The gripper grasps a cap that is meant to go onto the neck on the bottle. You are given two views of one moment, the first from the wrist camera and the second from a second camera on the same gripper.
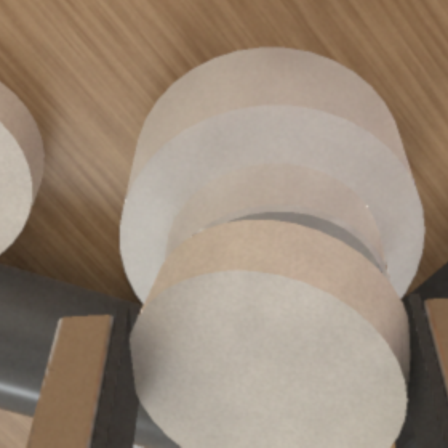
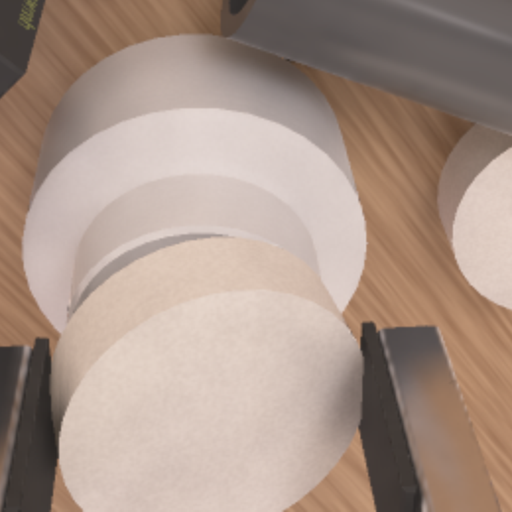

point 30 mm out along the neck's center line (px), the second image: (202, 498)
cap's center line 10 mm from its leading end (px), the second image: (214, 408)
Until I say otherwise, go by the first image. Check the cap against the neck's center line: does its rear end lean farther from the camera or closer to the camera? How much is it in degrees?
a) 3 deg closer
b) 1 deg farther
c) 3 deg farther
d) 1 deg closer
c
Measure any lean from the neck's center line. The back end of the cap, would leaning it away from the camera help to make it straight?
No
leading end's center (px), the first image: (278, 326)
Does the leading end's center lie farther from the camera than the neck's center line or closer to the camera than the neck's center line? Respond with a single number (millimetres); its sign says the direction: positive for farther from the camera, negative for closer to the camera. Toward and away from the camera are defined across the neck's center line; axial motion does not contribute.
-0.3
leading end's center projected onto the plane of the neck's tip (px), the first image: (277, 305)
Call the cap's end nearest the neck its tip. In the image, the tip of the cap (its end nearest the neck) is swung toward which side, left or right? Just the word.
right
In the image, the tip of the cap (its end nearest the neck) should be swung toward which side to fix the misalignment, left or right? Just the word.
left
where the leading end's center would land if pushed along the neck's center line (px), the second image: (196, 335)
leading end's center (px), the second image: (197, 361)
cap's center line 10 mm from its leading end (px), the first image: (266, 370)
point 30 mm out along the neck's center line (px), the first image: (282, 443)
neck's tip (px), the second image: (197, 334)
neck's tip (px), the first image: (276, 306)
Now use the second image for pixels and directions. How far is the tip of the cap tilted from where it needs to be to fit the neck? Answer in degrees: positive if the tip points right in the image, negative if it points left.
-13°
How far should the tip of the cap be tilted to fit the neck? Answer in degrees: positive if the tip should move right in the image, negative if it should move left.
+13°
